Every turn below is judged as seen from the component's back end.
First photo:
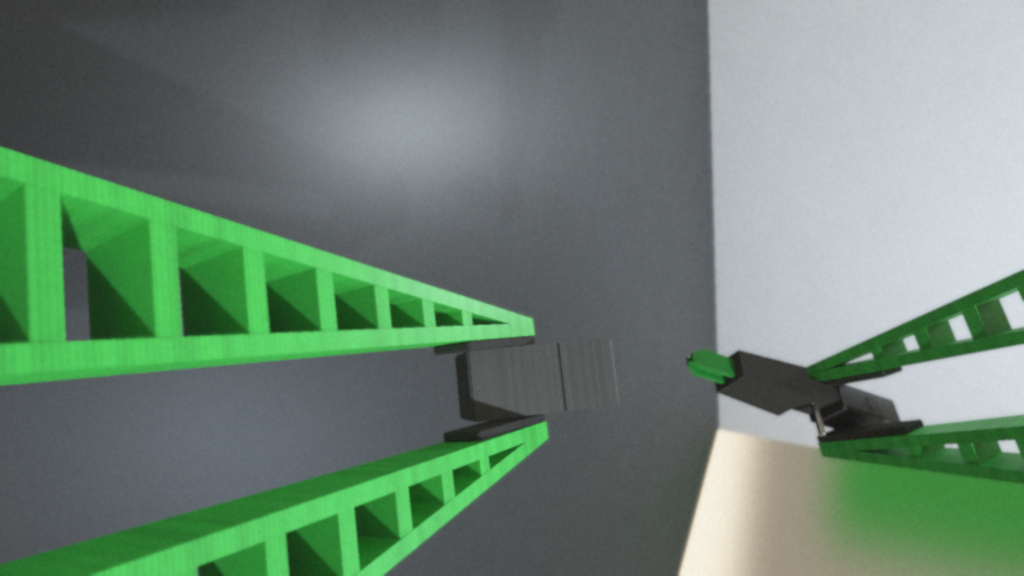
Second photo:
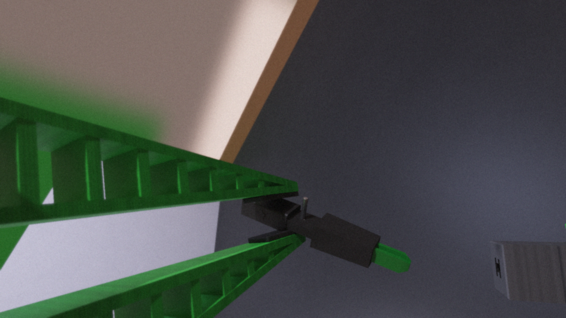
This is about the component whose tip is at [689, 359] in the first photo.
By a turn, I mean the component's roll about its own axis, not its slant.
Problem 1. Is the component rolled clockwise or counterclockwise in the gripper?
clockwise
